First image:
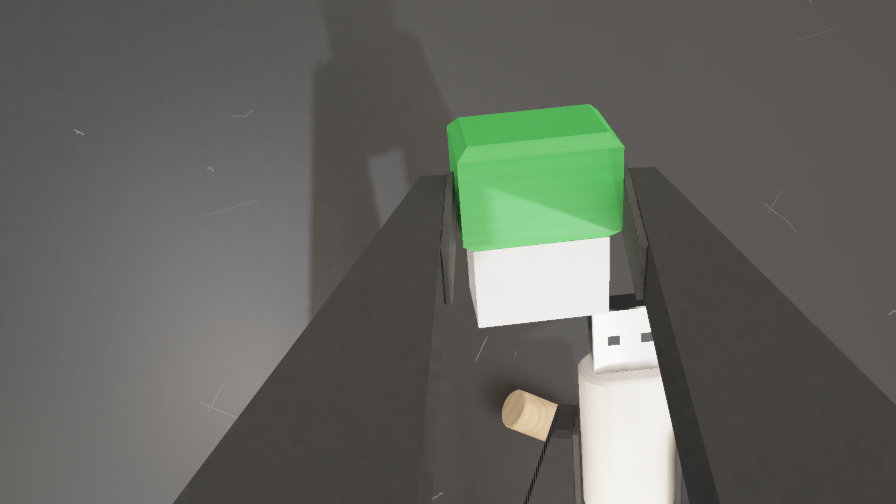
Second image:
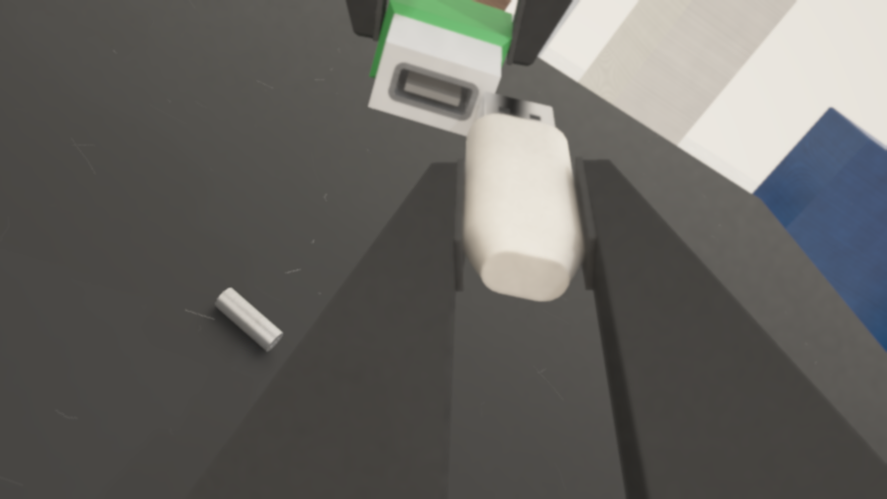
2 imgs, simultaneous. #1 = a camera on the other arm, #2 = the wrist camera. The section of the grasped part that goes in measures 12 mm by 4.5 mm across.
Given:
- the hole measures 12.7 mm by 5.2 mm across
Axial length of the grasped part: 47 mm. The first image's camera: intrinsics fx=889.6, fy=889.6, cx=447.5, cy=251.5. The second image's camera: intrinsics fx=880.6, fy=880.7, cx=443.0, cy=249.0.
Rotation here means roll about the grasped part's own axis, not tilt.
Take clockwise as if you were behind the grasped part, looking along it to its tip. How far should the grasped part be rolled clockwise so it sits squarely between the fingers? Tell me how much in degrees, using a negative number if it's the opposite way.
-16
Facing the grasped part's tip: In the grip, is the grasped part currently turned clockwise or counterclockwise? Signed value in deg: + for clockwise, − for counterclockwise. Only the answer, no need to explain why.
-16
